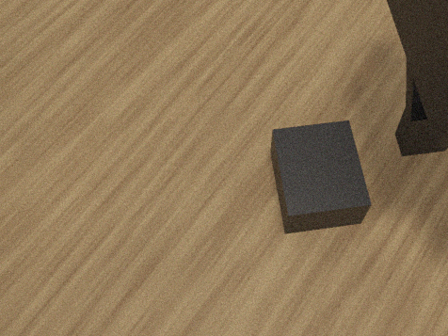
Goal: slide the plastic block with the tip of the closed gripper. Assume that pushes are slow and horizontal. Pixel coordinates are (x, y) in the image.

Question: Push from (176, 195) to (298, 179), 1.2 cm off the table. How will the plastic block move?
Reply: It slides along with almost no turn.
